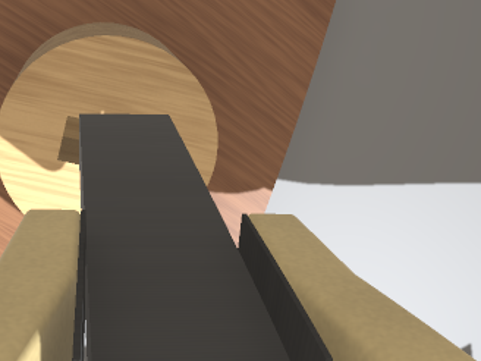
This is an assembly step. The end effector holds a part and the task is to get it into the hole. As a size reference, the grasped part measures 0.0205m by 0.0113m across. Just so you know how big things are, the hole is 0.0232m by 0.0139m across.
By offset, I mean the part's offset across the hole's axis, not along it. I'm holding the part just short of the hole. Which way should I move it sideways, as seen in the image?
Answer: Left.
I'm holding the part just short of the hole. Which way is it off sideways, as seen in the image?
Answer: Right.
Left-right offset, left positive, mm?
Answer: -4.2 mm
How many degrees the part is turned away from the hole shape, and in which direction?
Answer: 12.7° counterclockwise
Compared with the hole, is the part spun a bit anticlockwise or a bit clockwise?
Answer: anticlockwise
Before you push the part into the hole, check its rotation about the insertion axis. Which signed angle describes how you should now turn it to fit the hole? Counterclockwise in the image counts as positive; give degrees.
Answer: -12.7°
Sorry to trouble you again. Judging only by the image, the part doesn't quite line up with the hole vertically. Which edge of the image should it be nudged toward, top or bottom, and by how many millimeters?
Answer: Bottom, 13.0 mm
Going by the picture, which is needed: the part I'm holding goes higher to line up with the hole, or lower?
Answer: lower
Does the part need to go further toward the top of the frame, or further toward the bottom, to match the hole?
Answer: Further toward the bottom
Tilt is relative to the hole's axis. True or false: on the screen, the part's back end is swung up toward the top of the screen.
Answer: False
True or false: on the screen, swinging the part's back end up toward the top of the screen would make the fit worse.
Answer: False
